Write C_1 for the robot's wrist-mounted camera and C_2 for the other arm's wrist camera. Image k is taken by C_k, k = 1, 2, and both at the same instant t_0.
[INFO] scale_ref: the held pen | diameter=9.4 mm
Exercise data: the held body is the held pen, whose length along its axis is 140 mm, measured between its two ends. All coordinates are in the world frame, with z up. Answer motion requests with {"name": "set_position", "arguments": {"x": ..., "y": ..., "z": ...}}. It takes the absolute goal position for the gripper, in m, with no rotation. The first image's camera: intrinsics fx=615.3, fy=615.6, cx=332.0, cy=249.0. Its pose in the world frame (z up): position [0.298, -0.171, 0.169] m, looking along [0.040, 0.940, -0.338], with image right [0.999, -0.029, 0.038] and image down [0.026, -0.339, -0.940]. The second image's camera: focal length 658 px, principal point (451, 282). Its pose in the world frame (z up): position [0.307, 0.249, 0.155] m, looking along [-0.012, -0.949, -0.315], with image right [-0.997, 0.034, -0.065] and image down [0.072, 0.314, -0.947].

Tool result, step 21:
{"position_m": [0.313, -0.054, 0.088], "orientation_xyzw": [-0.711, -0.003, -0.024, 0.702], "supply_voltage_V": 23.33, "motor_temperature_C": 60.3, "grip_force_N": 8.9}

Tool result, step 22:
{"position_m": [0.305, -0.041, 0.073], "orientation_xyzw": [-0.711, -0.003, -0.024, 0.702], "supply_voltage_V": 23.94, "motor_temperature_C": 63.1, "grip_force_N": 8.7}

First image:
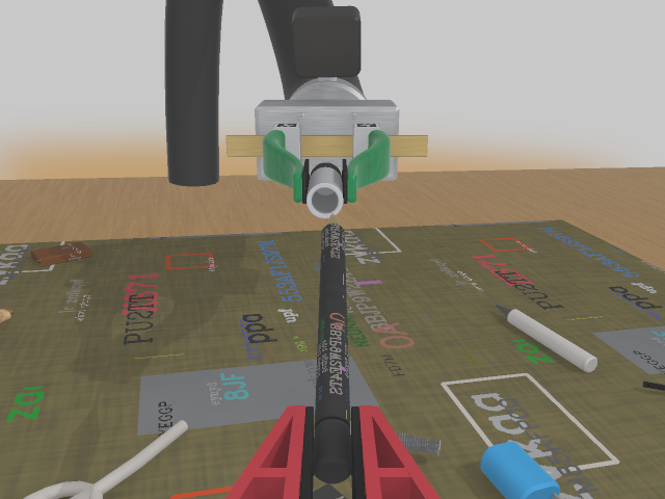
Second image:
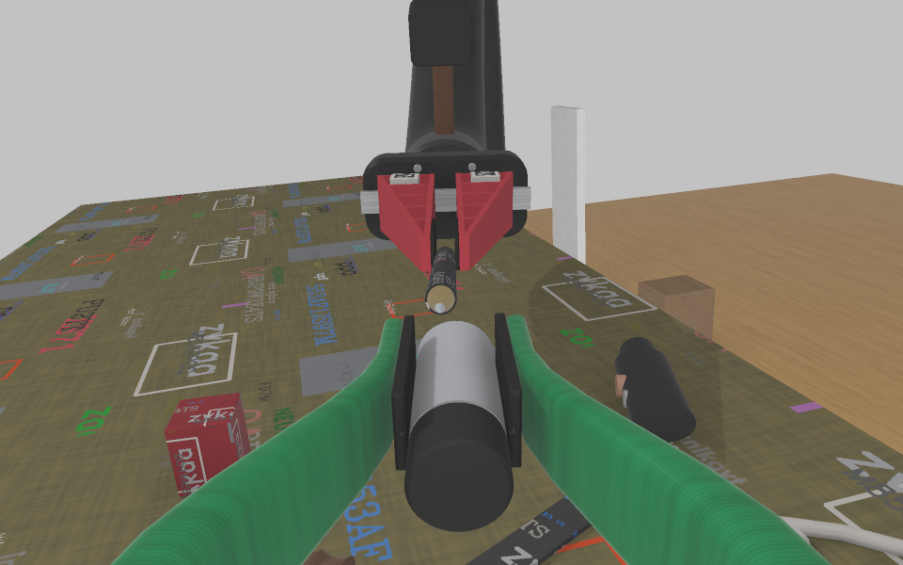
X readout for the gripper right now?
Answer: 0.305
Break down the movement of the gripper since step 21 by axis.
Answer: [-0.008, 0.013, -0.015]
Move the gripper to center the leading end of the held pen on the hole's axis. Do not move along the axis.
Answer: {"name": "set_position", "arguments": {"x": 0.301, "y": -0.041, "z": 0.071}}
